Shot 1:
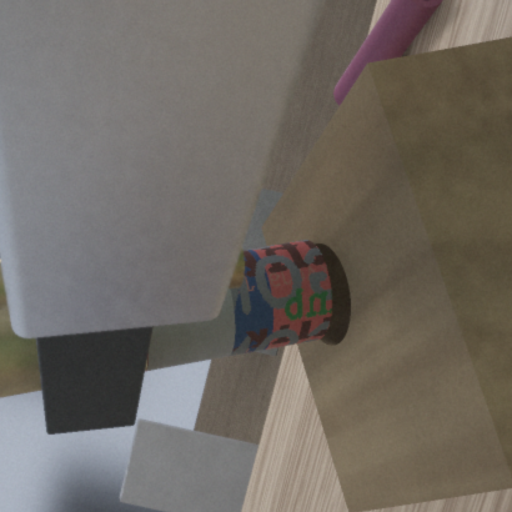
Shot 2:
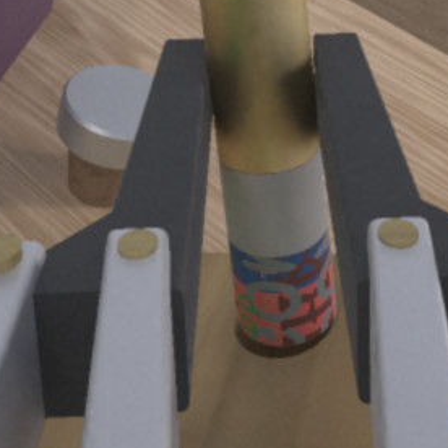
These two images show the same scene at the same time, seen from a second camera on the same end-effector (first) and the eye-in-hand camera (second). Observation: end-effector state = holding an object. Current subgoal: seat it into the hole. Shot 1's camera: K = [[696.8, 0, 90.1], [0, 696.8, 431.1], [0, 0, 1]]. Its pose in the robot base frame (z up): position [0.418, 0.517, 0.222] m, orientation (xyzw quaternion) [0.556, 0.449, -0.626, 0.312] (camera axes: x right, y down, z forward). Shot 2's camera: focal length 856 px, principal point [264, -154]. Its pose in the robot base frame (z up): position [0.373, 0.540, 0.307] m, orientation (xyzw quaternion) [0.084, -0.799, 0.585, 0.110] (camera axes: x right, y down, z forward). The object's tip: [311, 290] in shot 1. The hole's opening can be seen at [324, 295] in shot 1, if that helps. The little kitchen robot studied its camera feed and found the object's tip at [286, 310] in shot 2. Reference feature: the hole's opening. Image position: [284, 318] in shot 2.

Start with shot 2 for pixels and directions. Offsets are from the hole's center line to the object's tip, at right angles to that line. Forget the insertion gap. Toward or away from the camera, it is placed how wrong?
Too much toward the camera
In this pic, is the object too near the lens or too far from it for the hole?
Too near
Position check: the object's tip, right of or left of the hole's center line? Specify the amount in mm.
right, 0.7 mm
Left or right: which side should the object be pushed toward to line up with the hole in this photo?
left
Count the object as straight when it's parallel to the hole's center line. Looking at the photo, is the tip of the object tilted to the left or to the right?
To the left.
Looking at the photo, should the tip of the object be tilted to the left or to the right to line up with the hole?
To the right.
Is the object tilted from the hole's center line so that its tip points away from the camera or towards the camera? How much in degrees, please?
towards, 1°
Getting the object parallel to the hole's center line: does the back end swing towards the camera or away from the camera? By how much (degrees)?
towards, 1°
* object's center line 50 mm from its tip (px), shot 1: [42, 338]
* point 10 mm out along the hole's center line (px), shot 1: [273, 306]
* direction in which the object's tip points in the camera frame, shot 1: [0.98, -0.18, 0.05]
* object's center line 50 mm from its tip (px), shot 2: [258, 54]
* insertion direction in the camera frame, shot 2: [0.16, 0.97, 0.20]
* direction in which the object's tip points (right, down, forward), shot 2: [0.10, 0.98, 0.17]
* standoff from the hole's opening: 2.5 mm
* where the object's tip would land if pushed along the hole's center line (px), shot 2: [288, 322]
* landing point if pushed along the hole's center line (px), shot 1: [324, 287]
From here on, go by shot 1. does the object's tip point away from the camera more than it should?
no
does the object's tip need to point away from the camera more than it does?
yes
